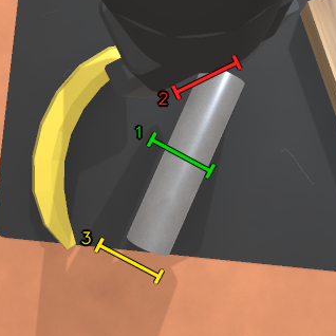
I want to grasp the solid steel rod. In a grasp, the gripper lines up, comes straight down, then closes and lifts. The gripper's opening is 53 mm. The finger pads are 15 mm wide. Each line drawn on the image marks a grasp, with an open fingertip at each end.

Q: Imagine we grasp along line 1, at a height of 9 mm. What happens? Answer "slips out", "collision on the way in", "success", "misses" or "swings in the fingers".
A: success
